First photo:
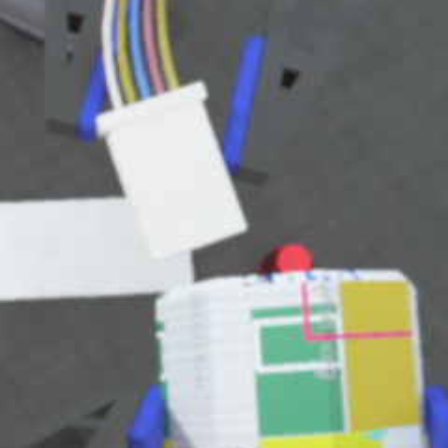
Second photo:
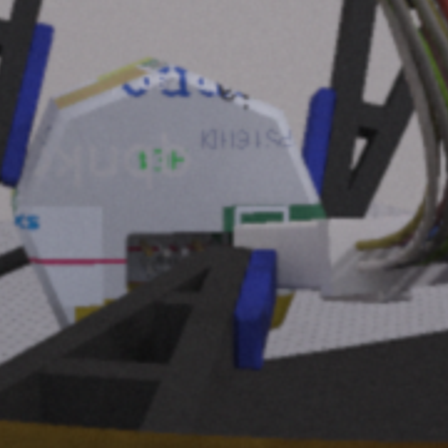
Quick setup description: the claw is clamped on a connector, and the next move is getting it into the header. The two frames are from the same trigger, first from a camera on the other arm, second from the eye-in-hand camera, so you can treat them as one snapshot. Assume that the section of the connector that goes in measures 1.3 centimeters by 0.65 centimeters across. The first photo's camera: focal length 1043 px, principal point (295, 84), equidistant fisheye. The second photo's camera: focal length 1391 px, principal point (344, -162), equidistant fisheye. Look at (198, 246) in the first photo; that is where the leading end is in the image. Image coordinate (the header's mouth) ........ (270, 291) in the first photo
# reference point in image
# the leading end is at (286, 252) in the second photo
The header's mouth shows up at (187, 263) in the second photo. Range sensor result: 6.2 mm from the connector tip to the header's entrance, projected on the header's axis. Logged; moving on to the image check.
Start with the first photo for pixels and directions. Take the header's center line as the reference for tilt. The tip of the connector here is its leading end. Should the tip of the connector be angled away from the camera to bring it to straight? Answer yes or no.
no

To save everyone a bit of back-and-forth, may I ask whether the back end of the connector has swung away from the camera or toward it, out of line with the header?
Toward

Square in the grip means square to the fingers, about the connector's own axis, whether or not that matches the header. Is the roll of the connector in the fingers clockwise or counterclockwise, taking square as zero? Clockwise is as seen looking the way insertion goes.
Counterclockwise

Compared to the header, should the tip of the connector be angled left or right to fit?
Left.

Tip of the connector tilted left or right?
Right

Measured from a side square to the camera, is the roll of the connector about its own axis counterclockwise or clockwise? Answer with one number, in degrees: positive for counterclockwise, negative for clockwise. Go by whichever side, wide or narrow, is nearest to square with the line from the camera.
9

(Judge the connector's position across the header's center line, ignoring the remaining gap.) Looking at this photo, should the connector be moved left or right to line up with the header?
It should be moved right.

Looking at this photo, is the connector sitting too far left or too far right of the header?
It's sitting too far left.

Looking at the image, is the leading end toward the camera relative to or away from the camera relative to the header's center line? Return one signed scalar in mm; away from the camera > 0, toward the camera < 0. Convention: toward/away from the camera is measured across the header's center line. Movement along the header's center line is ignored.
-3.7

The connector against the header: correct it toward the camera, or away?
away
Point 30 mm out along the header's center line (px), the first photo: (257, 81)
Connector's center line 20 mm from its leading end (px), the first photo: (148, 105)
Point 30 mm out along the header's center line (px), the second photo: (234, 322)
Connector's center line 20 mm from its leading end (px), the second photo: (393, 253)
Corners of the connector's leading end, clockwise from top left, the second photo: (231, 225), (336, 219), (339, 277), (234, 286)
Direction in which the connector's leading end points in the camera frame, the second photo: [-0.54, 0.24, 0.81]
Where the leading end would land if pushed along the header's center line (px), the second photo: (275, 243)
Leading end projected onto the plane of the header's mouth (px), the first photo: (200, 292)
